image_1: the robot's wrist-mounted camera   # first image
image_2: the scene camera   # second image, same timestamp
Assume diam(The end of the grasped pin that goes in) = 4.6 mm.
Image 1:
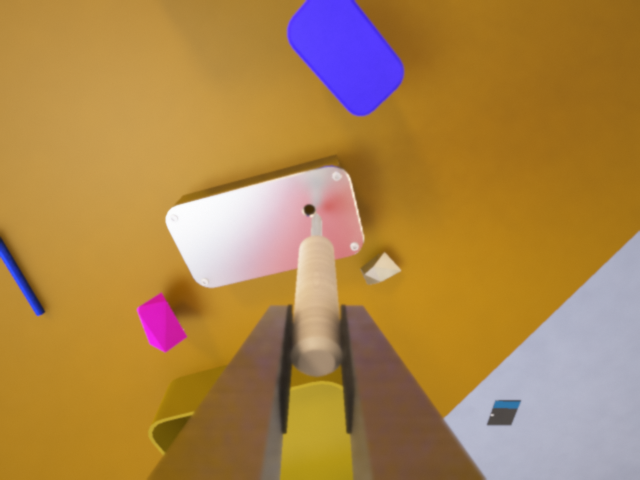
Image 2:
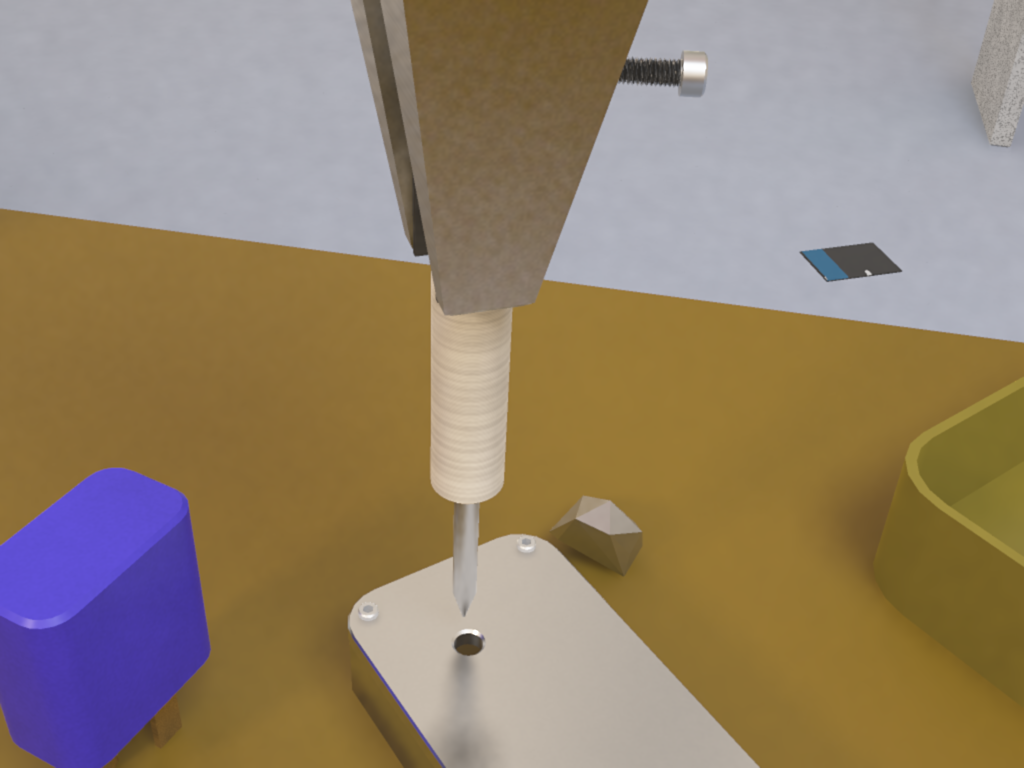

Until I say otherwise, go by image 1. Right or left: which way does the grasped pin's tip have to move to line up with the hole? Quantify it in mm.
left, 3.4 mm
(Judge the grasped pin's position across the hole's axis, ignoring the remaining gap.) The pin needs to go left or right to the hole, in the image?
Left
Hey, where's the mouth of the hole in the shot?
(309,210)
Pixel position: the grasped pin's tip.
(316,213)
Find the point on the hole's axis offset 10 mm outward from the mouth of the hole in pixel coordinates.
(309,219)
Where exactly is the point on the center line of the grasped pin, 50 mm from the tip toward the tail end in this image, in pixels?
(316,271)
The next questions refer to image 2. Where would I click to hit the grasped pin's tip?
(463,615)
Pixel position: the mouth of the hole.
(468,642)
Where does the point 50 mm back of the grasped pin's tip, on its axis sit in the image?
(469,414)
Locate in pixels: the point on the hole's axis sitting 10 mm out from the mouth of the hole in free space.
(469,606)
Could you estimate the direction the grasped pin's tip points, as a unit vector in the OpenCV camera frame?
[-0.04, 0.80, 0.60]
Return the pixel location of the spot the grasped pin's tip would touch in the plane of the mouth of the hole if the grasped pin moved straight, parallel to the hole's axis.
(463,629)
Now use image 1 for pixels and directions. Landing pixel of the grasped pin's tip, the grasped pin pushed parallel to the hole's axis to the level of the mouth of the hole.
(316,210)
